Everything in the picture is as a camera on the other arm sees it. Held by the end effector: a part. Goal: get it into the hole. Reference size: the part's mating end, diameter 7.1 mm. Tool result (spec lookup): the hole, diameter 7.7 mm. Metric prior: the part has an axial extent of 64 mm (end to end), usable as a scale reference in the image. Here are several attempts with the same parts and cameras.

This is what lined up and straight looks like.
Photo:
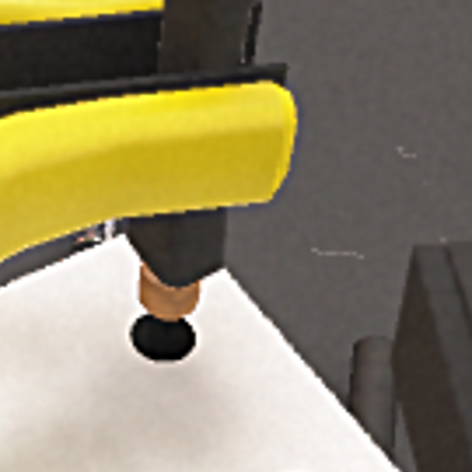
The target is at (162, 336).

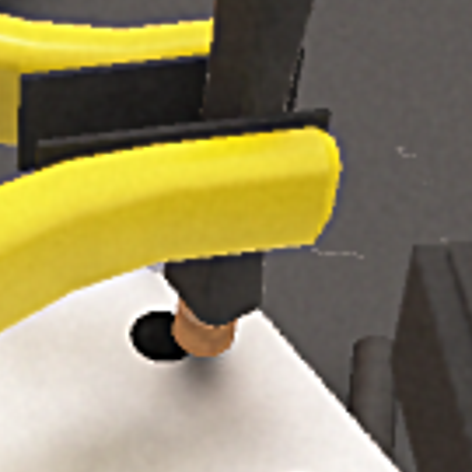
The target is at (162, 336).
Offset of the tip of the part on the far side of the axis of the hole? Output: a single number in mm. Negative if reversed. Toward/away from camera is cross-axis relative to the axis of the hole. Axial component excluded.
-0.6

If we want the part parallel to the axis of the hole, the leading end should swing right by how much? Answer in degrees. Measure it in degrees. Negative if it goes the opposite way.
0.8

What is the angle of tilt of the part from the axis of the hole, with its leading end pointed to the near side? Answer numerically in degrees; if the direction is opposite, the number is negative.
0.7

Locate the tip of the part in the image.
(203, 334)

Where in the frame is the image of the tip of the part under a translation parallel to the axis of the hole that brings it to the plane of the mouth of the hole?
(201, 346)

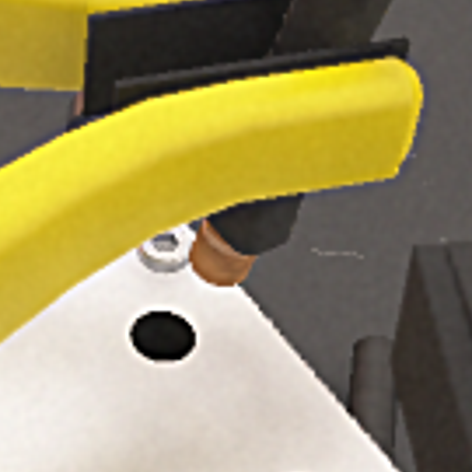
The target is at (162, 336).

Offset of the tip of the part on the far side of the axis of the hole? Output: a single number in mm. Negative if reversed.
2.3

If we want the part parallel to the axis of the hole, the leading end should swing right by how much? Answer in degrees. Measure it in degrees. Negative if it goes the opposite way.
10.9

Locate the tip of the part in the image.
(217, 263)

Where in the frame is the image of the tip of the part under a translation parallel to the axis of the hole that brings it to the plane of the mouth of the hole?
(207, 328)

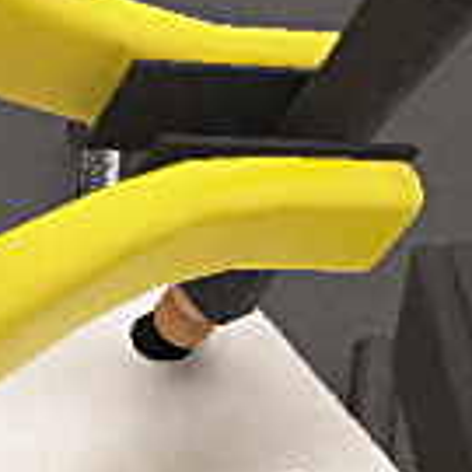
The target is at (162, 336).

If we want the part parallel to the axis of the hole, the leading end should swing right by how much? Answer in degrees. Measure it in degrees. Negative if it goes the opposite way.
19.1

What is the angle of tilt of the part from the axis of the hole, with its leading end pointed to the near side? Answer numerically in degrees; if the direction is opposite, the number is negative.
-0.4

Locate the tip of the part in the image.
(179, 322)

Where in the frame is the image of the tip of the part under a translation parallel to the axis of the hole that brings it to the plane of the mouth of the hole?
(177, 336)

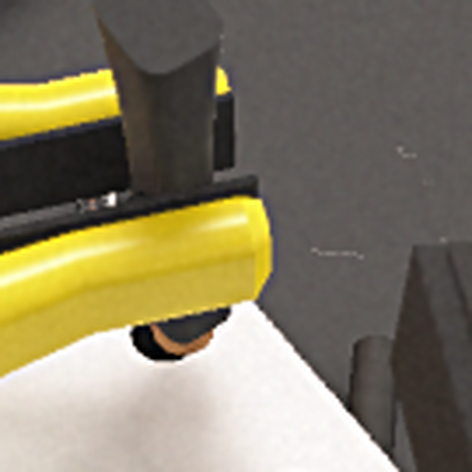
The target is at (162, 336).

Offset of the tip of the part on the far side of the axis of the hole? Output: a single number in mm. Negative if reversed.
-3.9

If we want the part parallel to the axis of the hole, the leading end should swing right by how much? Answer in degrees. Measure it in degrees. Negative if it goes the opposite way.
-5.5

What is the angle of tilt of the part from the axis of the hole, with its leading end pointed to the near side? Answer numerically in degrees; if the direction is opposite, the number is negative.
-15.0

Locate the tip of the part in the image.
(184, 327)

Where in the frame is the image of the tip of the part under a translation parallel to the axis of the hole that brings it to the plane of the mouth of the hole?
(178, 365)

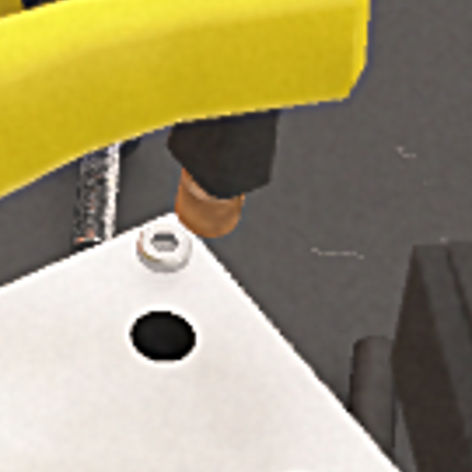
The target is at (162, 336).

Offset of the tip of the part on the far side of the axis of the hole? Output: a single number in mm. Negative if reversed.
-0.1

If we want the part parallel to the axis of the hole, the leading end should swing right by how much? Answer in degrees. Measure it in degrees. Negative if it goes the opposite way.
3.1

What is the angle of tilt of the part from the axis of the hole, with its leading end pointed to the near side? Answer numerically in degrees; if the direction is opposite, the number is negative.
1.1

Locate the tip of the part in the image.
(206, 214)

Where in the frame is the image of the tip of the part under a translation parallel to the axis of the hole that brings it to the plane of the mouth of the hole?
(187, 340)

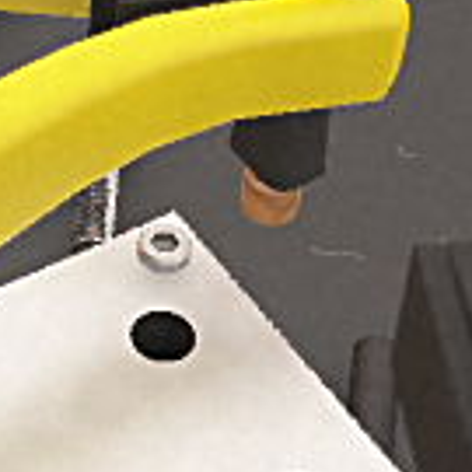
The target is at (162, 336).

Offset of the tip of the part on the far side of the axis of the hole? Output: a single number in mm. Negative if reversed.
16.0

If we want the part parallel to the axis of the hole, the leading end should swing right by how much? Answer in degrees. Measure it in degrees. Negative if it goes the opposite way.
0.0

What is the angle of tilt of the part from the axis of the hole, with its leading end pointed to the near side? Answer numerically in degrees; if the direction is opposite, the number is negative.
0.0

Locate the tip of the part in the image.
(268, 205)

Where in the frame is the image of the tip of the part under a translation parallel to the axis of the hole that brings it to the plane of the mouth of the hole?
(260, 249)

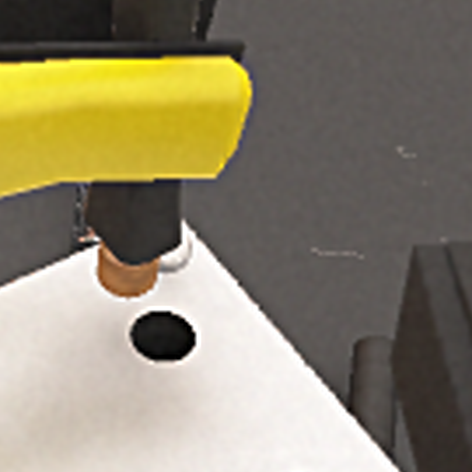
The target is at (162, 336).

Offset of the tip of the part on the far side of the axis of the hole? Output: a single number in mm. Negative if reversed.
2.4

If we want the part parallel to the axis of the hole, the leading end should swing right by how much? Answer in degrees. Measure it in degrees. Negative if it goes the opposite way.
0.0

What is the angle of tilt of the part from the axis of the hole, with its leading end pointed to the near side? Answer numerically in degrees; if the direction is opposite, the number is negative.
0.0

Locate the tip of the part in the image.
(126, 275)

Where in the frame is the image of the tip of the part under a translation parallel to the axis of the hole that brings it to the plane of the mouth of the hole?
(122, 315)
